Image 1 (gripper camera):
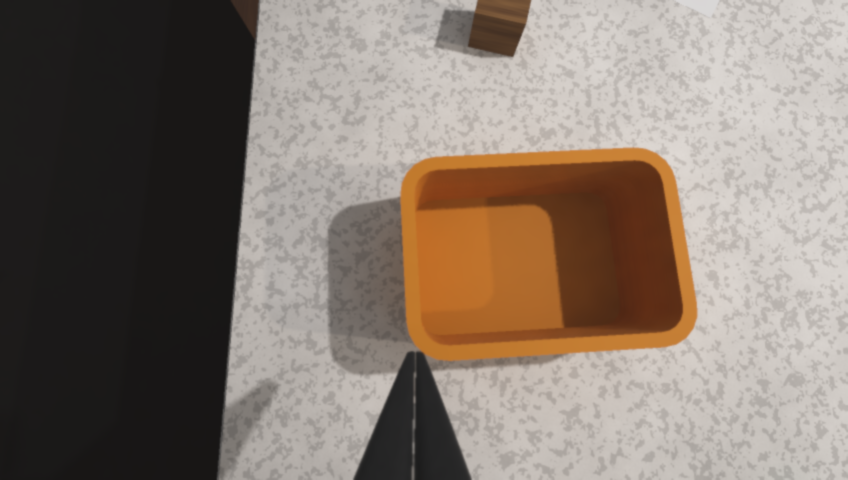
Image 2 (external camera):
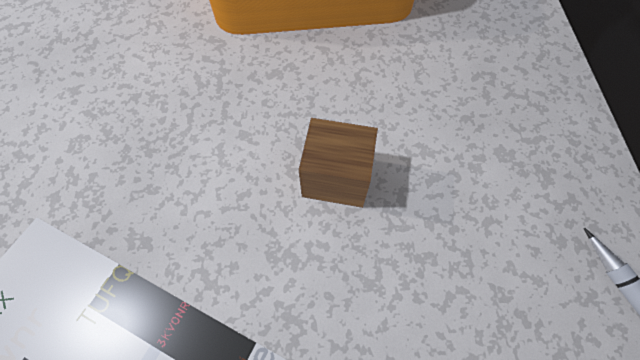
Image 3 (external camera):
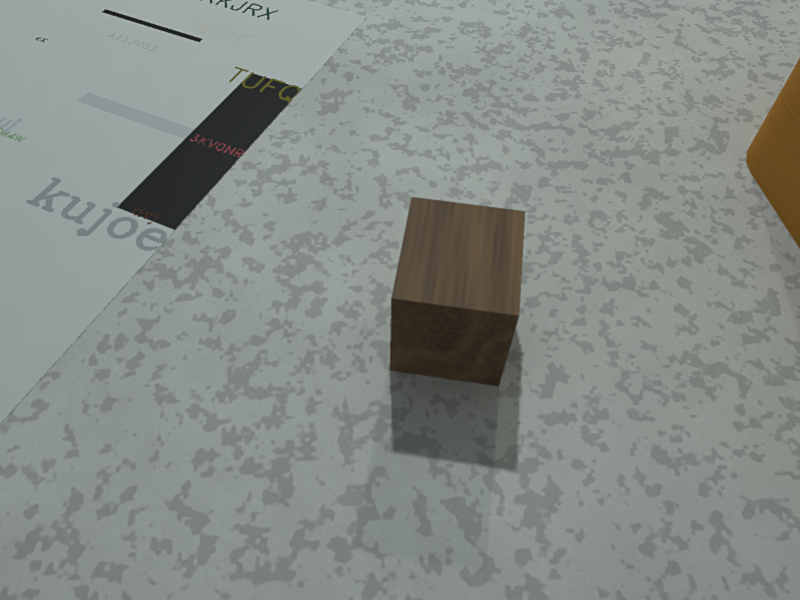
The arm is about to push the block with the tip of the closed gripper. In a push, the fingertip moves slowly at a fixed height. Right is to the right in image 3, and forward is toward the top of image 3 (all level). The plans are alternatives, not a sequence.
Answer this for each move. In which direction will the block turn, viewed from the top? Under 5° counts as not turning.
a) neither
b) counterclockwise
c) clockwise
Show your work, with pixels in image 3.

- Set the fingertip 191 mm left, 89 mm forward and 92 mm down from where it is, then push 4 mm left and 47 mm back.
Center of mass: (455, 292)
Path: (497, 177) to (496, 299)
Looking along the push, its line passes 12 mm left of the center of mass.
Pushing on the left turns it clockwise.
Answer: c

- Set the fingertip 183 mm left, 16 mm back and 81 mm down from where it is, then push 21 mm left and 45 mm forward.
Center of mass: (455, 292)
Path: (589, 491) to (473, 311)
The line of the push goes through the center of mass.
The fingertip meets that side 34° from head-on, so it slides along it, and the force ends up right of the center of mass.
That turns it counterclockwise.
Answer: b

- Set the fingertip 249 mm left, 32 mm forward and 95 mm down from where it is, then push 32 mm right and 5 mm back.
Center of mass: (455, 292)
Path: (292, 330) to (417, 348)
Looking along the push, its line passes 12 mm right of the center of mass.
Pushing on the right turns it counterclockwise.
Answer: b

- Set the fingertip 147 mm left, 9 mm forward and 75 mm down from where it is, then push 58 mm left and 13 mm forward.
Center of mass: (455, 292)
Path: (738, 375) to (470, 321)
Looking along the push, its line passes 14 mm left of the center of mass.
Pushing on the left turns it clockwise.
Answer: c

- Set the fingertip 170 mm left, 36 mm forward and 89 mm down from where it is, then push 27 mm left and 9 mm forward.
Center of mass: (455, 292)
Path: (599, 308) to (492, 279)
Looking along the push, its line passes 11 mm right of the center of mass.
Pushing on the right turns it counterclockwise.
Answer: b
